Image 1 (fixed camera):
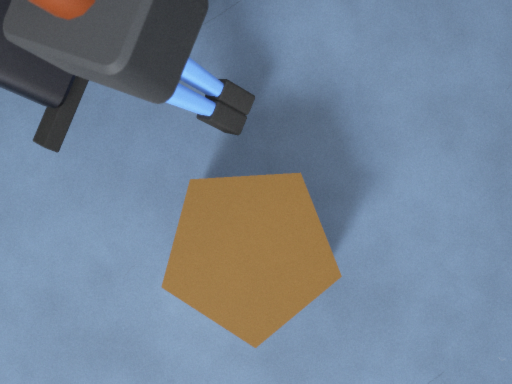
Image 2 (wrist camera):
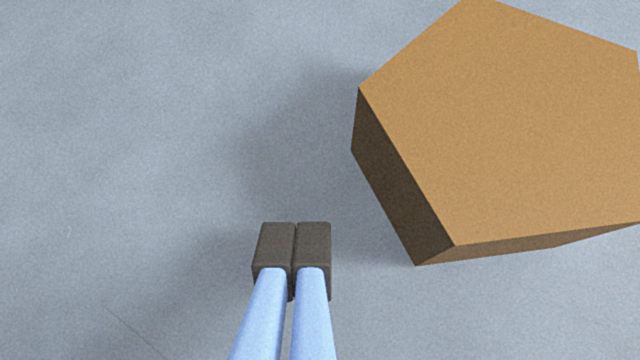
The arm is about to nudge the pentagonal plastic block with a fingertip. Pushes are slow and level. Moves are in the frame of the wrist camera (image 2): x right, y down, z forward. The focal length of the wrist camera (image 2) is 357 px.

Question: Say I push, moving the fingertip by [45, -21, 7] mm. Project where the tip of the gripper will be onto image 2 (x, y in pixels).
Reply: [434, 171]

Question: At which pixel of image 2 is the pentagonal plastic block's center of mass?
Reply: [481, 143]

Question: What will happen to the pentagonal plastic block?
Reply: It slides along with almost no turn.

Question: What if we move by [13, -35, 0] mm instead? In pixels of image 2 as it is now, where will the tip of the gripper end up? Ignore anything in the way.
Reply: [338, 127]

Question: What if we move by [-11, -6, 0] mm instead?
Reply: [260, 222]

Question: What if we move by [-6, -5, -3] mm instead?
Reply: [278, 224]

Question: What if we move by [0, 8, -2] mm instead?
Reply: [296, 268]

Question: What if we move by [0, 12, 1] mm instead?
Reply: [297, 276]
